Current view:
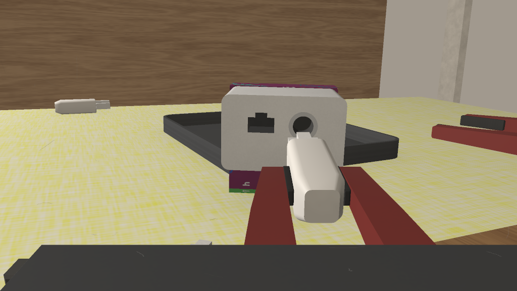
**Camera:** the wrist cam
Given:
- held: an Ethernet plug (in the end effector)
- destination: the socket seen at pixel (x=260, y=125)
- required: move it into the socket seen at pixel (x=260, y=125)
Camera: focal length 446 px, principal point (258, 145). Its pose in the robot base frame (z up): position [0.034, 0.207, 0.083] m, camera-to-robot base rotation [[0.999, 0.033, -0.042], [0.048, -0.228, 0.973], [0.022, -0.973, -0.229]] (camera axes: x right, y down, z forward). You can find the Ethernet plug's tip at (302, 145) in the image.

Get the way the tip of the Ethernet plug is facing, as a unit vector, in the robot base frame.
[-0.05, 1.00, 0.07]

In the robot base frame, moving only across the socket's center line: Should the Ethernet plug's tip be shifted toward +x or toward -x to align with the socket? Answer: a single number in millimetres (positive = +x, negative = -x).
-17.6

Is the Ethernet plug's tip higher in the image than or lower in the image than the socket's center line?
lower

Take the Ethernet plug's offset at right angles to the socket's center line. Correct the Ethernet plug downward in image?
No

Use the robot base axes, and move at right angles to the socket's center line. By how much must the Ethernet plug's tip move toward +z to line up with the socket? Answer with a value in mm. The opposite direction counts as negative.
2.8

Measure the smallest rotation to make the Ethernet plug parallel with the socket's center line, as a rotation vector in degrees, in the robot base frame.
[-4, 0, -3]

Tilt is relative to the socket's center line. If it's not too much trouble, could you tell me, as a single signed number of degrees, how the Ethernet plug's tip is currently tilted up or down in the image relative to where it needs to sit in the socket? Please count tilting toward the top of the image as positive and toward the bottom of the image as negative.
+4.2°

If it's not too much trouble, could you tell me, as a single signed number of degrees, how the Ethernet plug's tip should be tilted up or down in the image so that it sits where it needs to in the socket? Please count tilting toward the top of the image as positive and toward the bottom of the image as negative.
-4.2°

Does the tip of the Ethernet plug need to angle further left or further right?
Further right

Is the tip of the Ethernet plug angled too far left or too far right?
Too far left

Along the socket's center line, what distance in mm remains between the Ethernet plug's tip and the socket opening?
Hard to tell when looking along the axis: roughly 11 to 32 mm. A look from the side would settle it.

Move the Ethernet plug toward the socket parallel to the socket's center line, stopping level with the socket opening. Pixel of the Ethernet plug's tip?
(299, 132)

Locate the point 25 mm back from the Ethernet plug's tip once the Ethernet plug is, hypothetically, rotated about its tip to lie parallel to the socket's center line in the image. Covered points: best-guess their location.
(306, 161)

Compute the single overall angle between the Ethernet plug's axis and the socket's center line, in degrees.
5.1
